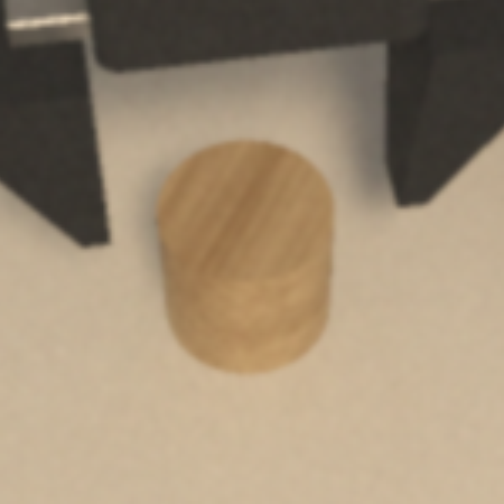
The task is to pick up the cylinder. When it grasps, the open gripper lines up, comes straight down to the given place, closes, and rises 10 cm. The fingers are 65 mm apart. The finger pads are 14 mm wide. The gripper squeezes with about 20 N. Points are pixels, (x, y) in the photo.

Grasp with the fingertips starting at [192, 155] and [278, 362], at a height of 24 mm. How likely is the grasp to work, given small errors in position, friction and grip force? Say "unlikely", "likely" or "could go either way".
likely
